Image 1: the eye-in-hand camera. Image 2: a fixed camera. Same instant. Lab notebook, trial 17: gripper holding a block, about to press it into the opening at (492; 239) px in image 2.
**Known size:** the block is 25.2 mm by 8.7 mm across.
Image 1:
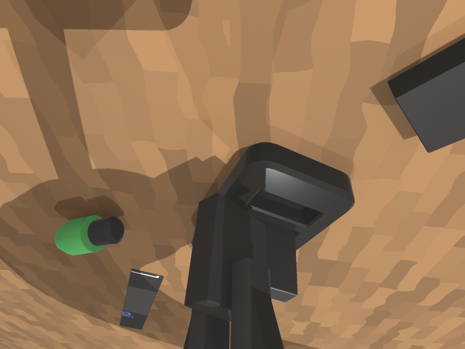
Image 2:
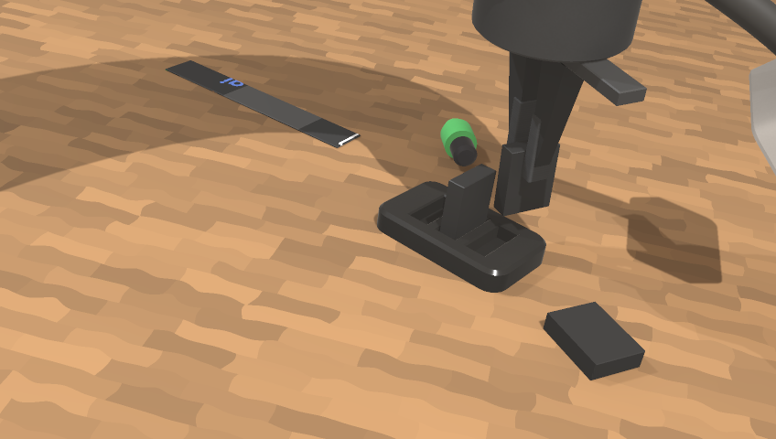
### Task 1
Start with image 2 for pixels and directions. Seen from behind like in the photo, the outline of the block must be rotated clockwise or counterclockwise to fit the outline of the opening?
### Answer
counterclockwise

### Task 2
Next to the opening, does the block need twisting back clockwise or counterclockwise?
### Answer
counterclockwise

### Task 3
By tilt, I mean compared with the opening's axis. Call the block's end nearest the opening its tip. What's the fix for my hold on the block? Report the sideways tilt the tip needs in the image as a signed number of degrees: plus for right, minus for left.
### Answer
-3°

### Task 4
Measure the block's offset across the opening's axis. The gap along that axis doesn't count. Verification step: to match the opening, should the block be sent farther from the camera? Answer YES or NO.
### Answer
NO

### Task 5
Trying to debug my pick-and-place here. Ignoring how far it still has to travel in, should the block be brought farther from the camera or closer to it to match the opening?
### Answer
Closer

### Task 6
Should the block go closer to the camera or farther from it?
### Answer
Closer

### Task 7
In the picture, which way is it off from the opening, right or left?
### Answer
right

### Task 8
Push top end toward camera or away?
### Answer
away
